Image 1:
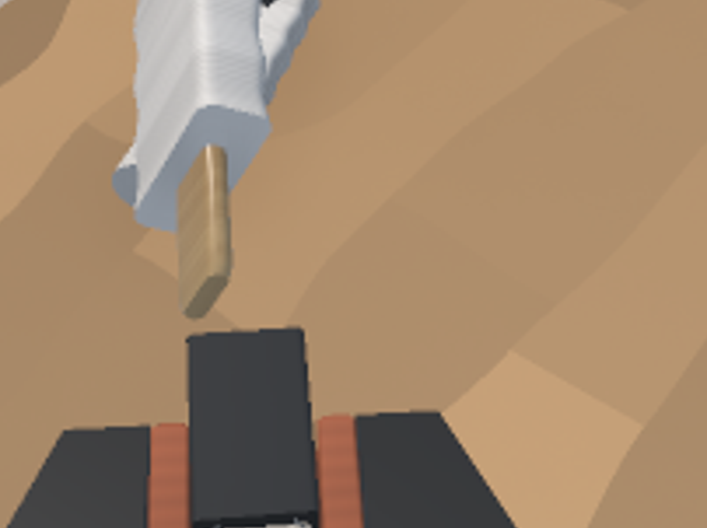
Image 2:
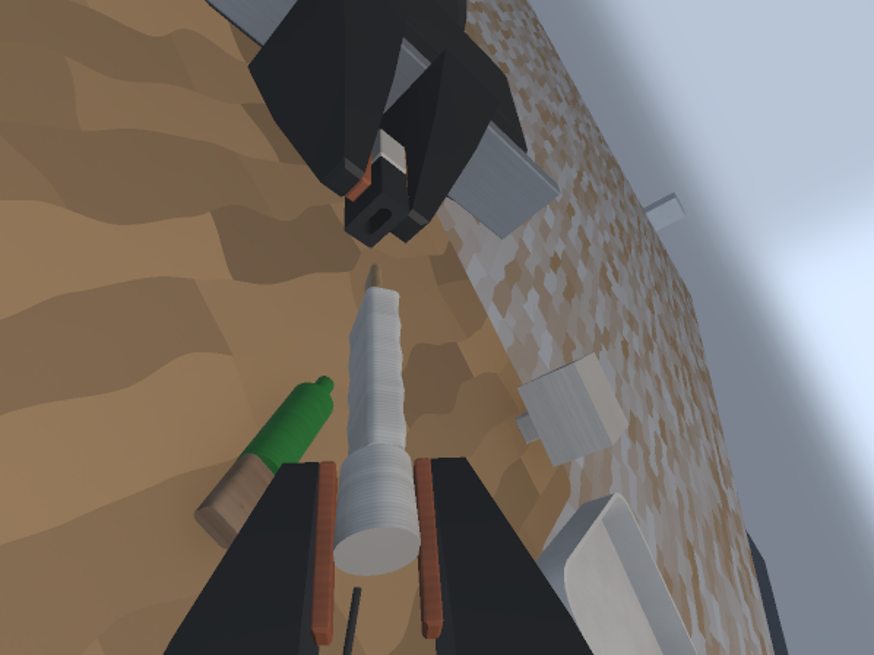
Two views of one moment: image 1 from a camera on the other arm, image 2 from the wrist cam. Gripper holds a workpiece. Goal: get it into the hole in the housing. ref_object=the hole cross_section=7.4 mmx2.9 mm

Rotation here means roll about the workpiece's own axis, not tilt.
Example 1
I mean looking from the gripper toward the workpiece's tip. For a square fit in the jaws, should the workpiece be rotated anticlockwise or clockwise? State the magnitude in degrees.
anticlockwise, 16°

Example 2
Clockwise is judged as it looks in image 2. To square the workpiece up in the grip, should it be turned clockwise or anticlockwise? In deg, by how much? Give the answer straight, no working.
anticlockwise, 16°

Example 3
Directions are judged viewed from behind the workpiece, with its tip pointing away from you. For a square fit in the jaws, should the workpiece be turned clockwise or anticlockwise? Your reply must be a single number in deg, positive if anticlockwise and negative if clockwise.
16

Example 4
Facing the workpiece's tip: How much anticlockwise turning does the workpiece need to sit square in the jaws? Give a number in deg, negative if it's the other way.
-16
